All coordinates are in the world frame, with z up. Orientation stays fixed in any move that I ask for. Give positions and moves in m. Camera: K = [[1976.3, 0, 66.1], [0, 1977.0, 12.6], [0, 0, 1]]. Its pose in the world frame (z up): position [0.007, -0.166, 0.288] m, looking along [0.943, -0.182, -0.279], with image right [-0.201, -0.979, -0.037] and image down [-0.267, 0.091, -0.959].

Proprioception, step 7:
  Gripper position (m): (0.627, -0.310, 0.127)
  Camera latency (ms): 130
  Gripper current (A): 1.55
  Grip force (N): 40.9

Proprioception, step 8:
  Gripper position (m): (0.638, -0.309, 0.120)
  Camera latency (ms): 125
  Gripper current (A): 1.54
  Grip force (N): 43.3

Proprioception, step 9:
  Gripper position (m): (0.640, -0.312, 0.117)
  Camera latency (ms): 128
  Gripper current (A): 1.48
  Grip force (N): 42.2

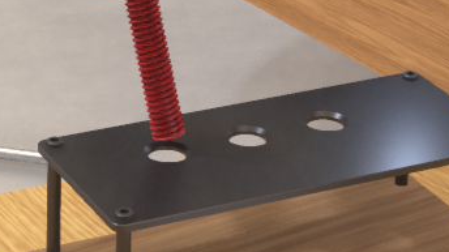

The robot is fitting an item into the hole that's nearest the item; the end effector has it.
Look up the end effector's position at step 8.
(0.638, -0.309, 0.120)
